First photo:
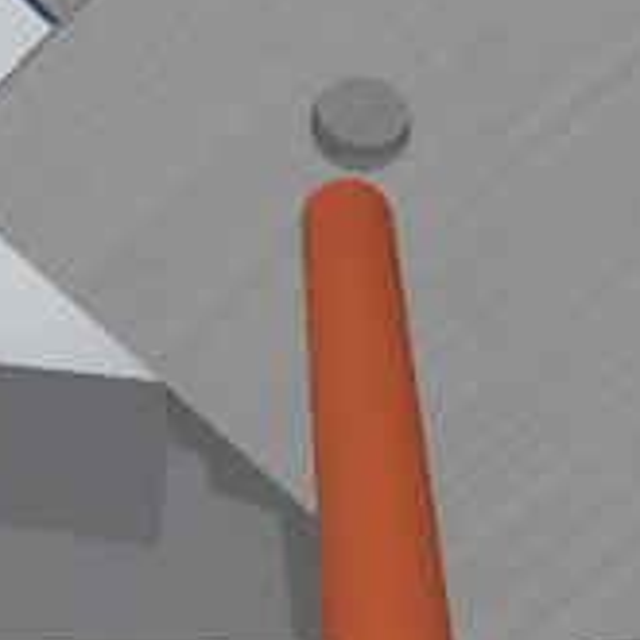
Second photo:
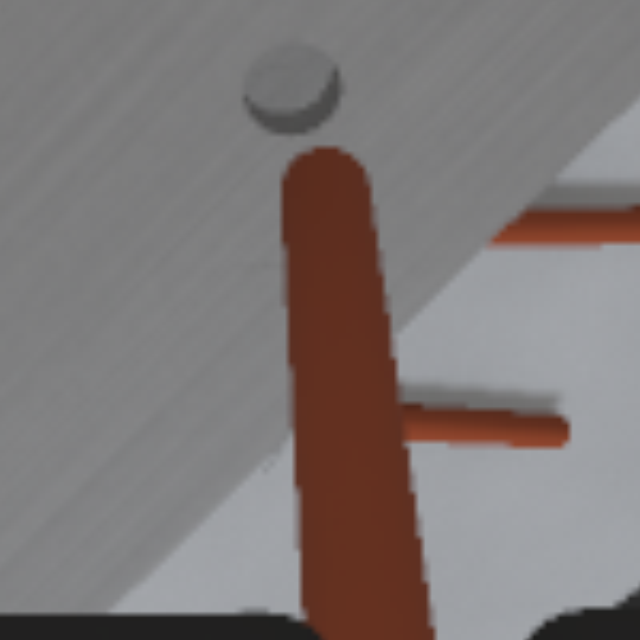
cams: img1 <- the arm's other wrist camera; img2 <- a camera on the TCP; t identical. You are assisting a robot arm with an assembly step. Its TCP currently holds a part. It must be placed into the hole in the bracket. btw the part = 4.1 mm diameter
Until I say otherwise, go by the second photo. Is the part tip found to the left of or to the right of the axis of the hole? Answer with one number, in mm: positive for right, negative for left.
-0.2
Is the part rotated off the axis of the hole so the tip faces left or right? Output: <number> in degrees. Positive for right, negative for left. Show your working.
Tip at (325, 189)
30 mm back along its center line: (356, 508)
If it were straight, that would be at (439, 495)
The difference has a component of 81.8 px left
At about 29.06 px/mm, that's 81.8 / 29.06 = 2.8 mm
Its back end leans asin(2.8 / 30) = 5° that way, so its tip points right
Answer: 5
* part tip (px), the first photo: (347, 221)
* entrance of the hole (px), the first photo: (360, 124)
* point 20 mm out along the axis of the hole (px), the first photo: (335, 288)
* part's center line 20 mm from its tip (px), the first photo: (366, 418)
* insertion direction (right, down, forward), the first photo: [0.07, -0.50, 0.87]
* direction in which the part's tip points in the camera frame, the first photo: [-0.03, -0.49, 0.87]
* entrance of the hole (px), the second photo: (292, 89)
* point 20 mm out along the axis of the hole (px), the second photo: (347, 233)
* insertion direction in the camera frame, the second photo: [-0.12, -0.47, 0.87]
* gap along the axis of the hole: 13.5 mm
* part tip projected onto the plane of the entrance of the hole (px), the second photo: (290, 96)
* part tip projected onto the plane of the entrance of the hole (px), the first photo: (363, 117)
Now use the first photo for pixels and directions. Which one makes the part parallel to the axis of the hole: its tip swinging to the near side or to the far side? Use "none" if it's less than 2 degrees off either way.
none
